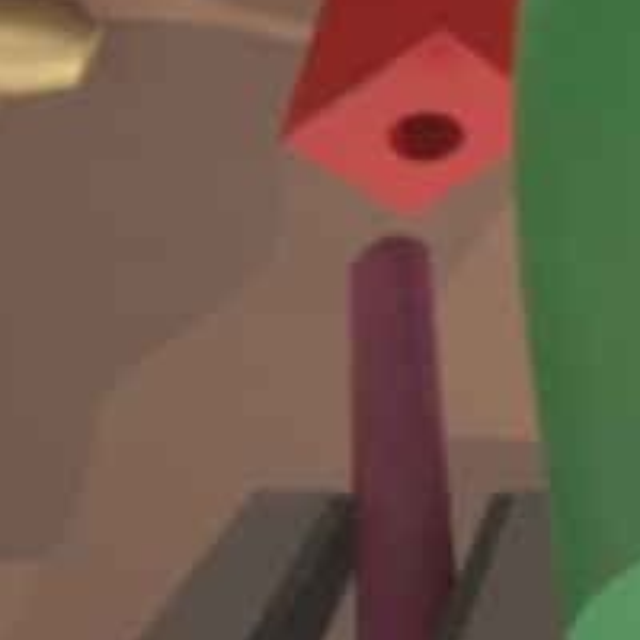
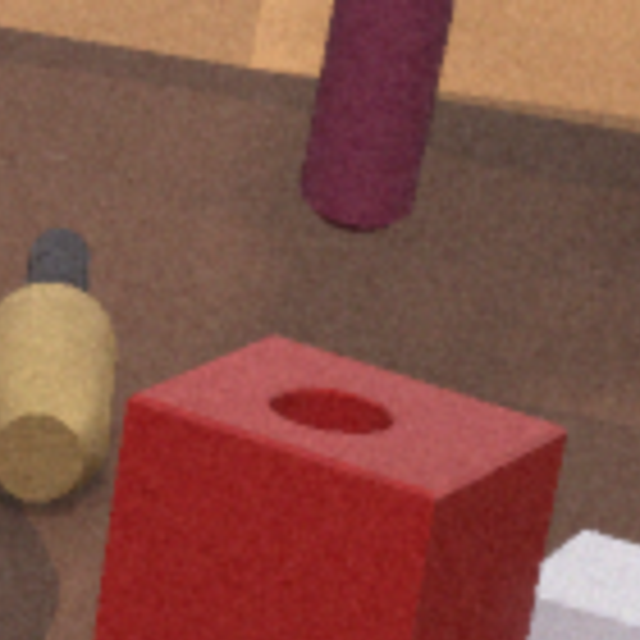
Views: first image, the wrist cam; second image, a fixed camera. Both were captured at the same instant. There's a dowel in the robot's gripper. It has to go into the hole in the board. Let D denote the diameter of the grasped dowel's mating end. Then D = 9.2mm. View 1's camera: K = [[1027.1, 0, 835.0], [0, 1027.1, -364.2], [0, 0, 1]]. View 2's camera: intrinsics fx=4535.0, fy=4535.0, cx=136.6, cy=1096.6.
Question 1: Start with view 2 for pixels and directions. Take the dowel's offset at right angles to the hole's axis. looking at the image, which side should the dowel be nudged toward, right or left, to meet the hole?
right
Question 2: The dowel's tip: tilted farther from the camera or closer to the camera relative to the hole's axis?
farther
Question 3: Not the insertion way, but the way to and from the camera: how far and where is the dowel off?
1.7 mm too far from the camera
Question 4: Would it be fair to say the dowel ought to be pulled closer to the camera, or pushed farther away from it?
pulled
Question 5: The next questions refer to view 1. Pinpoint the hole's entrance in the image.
(425, 138)
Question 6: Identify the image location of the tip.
(389, 250)
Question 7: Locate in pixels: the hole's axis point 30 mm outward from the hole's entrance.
(383, 372)
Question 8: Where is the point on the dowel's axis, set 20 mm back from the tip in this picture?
(398, 427)
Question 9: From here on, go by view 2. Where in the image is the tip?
(352, 213)
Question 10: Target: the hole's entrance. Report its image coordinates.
(331, 410)
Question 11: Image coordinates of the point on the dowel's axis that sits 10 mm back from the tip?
(374, 100)
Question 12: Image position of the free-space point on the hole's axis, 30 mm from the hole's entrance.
(392, 40)
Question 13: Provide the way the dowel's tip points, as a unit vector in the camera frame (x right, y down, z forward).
[-0.14, 0.75, 0.64]
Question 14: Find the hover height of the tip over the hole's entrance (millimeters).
15.6
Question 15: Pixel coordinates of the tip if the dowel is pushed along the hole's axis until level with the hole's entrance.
(322, 401)
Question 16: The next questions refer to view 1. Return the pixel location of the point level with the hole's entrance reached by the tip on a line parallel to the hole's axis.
(410, 140)
